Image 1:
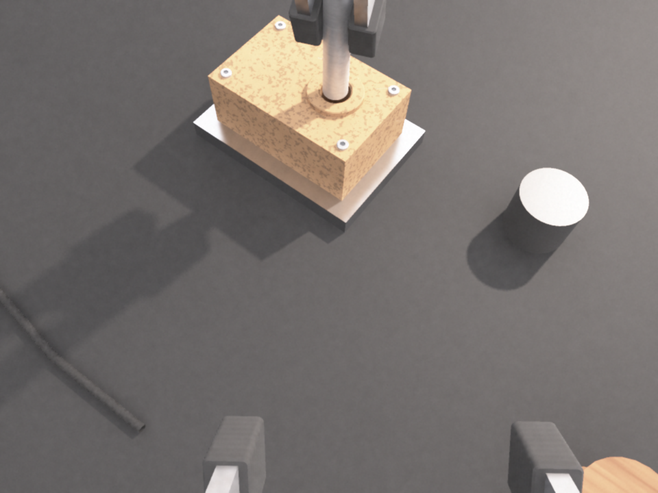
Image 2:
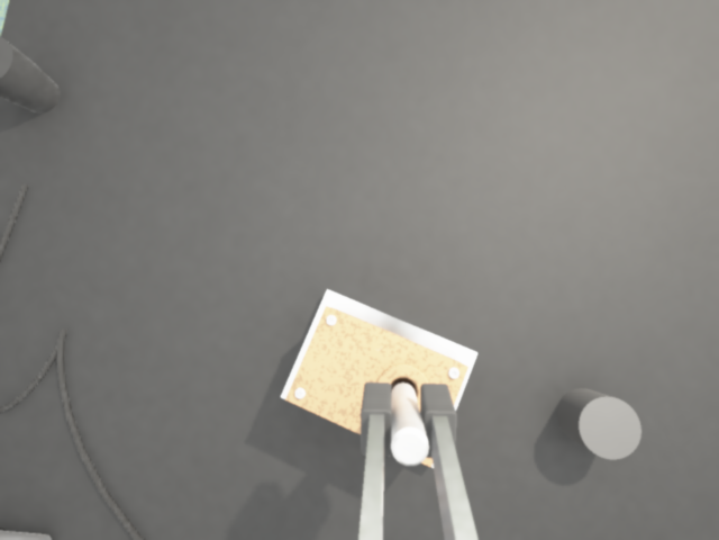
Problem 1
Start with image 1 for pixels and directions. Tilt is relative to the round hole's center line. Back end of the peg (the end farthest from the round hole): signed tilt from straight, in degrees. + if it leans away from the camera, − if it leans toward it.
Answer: -3°
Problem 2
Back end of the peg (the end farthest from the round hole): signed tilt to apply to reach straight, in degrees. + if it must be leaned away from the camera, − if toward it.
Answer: 3°
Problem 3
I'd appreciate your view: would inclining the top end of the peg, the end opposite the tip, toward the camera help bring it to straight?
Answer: No
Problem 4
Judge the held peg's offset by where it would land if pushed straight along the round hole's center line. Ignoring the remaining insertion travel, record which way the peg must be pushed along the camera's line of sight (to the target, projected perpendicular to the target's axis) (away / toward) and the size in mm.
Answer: Away, 1.0 mm
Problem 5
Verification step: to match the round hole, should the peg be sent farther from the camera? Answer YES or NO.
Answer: YES
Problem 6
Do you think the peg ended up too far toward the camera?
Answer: Yes
